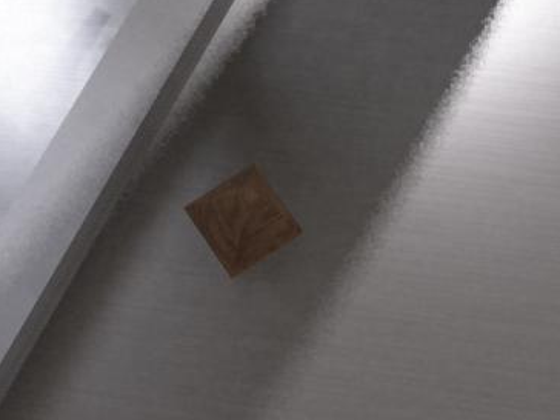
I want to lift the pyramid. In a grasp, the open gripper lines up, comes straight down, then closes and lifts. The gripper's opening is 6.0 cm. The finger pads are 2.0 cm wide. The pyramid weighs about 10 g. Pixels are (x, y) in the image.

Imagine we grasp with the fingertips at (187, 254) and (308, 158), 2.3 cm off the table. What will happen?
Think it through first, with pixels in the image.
Way in: clear.
The fingers overlap it by 1.2 cm from their tips.
Width at the pads: 1.5 cm
Once gripped, the pads press on it about 25° from head-on.
Weight: about 10 g
Center of mass: (244, 212), 0.0 cm horizontally from the middle of where it's gripped
The pads can hold that.
Answer: It's held firmly, and lifts cleanly.
